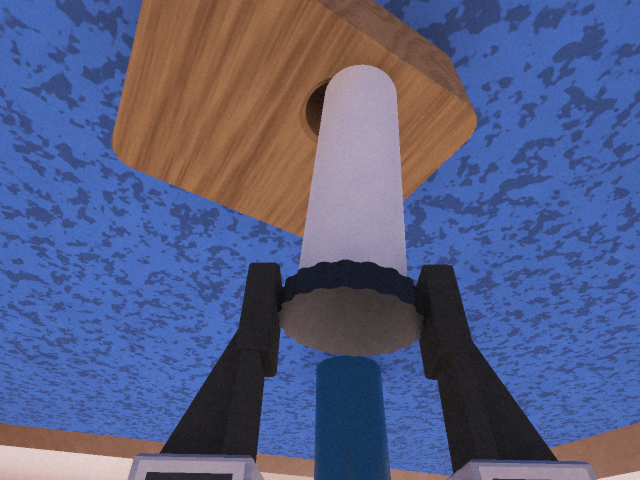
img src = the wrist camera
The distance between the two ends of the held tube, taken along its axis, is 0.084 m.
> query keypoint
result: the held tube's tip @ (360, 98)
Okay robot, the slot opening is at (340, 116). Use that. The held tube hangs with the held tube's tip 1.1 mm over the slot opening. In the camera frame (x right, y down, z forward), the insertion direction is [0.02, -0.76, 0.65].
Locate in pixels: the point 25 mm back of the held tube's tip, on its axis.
(358, 144)

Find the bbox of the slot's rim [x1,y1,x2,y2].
[305, 82, 375, 146]

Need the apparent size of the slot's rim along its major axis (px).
70

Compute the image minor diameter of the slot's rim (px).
63

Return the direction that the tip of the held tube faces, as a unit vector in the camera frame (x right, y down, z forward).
[0.09, -0.78, 0.61]

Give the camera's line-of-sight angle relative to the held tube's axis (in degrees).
31

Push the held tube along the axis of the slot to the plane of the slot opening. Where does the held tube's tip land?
(360, 96)

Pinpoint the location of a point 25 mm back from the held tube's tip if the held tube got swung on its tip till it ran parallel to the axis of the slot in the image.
(364, 141)

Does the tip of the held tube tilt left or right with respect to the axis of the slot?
right

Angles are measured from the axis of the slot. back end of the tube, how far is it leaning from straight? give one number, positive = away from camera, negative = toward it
+2°

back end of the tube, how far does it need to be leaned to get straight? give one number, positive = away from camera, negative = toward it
-2°

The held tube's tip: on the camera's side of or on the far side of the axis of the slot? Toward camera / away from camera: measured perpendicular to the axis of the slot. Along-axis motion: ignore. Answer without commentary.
camera's side

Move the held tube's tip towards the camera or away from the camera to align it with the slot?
away
